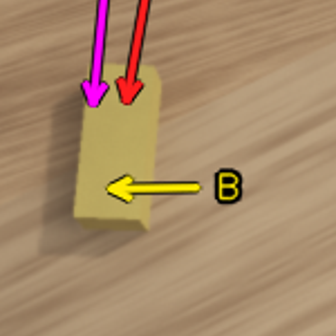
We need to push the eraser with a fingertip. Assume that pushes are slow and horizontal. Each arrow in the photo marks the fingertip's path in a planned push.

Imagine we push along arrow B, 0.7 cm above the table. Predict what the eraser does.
It slides, and turns clockwise by about 30° (seen from above).
